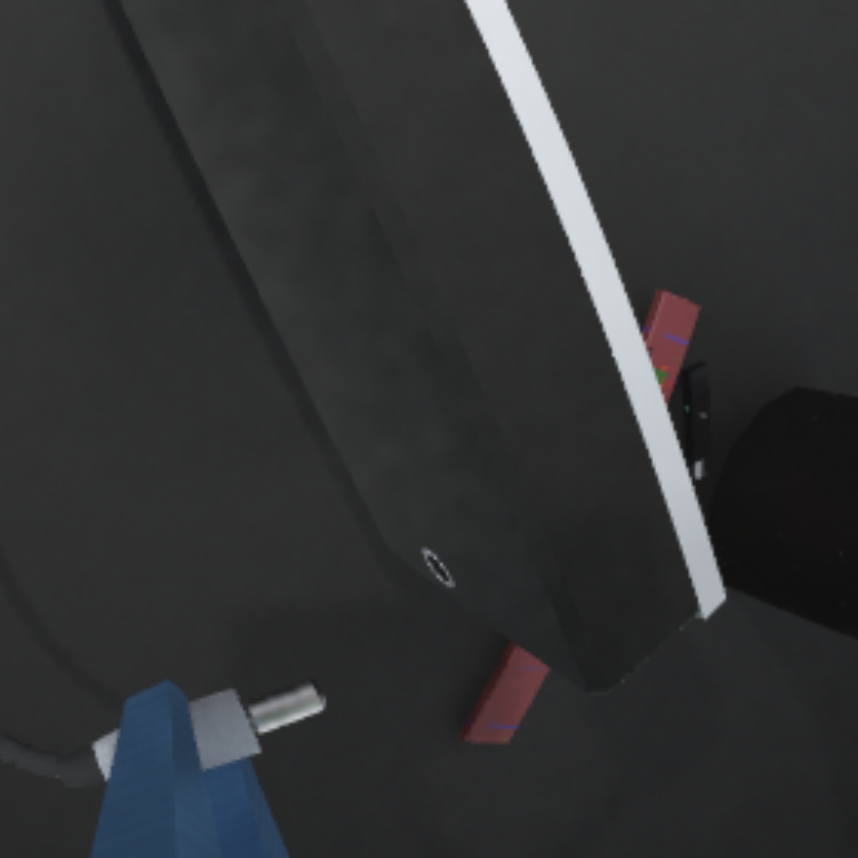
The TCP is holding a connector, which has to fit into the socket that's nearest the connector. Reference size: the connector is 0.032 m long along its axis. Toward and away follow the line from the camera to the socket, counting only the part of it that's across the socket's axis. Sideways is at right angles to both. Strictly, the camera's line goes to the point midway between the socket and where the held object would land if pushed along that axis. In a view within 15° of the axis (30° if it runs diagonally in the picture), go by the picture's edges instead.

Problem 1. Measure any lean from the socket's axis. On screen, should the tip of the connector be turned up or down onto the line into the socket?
up
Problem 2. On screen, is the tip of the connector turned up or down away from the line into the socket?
down
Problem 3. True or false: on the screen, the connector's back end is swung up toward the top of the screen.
True
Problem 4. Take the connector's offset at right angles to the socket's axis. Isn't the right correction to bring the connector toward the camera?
No
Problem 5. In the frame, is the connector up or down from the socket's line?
It's down from the line in the frame.
